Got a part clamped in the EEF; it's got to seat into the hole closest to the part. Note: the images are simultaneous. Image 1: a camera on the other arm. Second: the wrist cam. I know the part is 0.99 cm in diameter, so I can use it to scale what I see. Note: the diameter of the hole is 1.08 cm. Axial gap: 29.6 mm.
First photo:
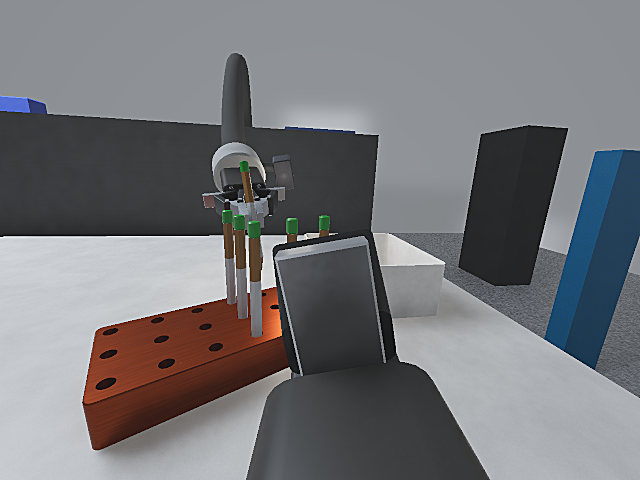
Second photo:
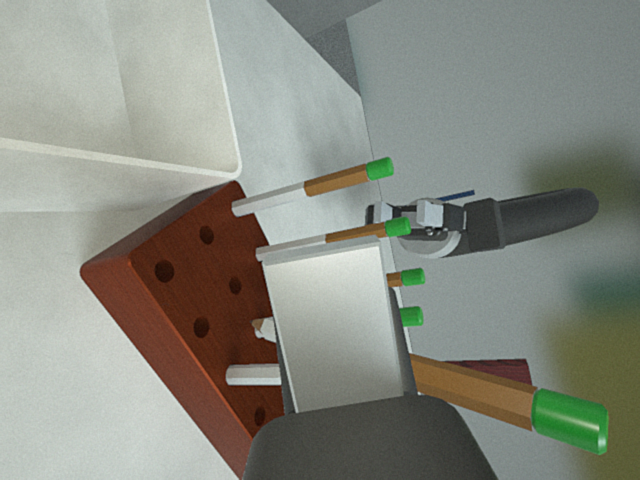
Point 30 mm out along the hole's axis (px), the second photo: (249, 322)
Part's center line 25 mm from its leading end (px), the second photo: (285, 332)
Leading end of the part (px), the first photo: (261, 270)
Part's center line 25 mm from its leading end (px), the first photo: (257, 248)
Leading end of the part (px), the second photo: (250, 321)

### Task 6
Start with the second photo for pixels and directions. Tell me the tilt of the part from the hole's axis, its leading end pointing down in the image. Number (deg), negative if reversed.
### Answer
-13
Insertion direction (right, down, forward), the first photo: [-0.03, 0.97, 0.24]
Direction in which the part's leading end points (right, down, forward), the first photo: [0.18, 0.98, -0.06]
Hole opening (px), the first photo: (261, 294)
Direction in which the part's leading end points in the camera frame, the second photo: [-0.72, -0.01, 0.69]
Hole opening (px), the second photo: (201, 327)
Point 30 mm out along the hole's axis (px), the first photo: (261, 270)

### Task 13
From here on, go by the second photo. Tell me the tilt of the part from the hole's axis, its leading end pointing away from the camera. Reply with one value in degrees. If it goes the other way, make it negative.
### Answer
17

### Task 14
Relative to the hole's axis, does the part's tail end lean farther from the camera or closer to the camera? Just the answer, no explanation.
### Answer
Closer

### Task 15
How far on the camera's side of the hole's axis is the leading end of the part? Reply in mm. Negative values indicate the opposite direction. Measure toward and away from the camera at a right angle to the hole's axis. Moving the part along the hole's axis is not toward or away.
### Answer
-0.8
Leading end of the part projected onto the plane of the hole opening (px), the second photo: (202, 326)

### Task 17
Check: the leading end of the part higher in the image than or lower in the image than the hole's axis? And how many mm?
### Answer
0.4 mm higher
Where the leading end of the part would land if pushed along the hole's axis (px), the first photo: (262, 294)

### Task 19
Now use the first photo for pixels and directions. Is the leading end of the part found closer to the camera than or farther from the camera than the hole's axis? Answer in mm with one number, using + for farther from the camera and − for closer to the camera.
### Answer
-0.9

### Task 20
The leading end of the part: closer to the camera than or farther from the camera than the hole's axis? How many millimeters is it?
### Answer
0.9 mm closer
